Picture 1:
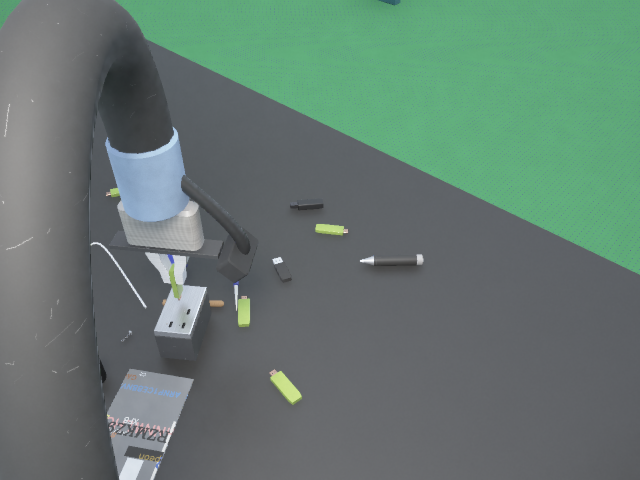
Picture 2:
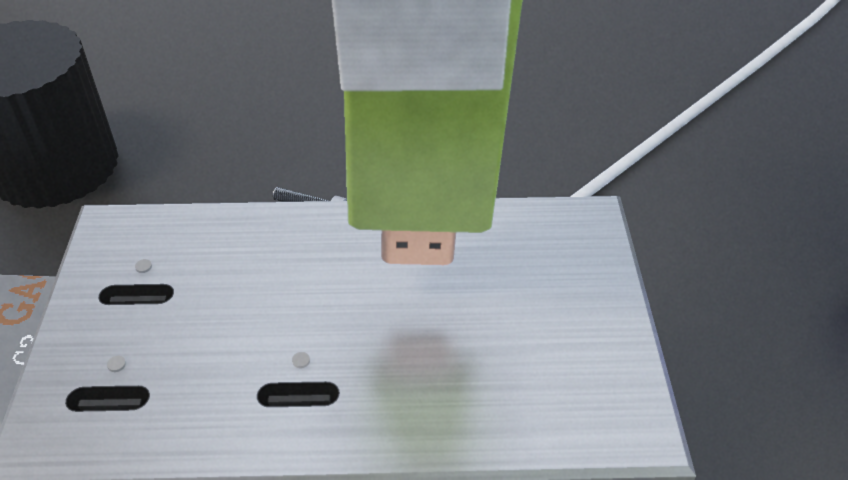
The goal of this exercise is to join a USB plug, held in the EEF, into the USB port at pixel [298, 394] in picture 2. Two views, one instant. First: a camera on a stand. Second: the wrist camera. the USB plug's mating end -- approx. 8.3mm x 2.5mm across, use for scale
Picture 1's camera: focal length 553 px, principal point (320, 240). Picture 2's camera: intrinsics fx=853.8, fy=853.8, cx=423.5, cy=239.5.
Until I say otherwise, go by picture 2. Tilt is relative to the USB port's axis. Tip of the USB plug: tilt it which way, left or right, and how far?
3° to the right
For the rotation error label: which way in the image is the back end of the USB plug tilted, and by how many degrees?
Right, 3°
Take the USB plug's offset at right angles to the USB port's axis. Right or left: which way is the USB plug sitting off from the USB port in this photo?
right
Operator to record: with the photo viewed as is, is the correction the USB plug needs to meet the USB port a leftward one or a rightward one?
Leftward
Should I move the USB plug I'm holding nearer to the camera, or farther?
I should move it nearer.
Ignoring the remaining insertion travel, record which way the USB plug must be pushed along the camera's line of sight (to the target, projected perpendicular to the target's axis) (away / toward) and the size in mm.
Toward, 12 mm
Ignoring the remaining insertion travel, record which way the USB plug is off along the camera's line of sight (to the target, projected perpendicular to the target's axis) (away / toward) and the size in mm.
Away, 12 mm
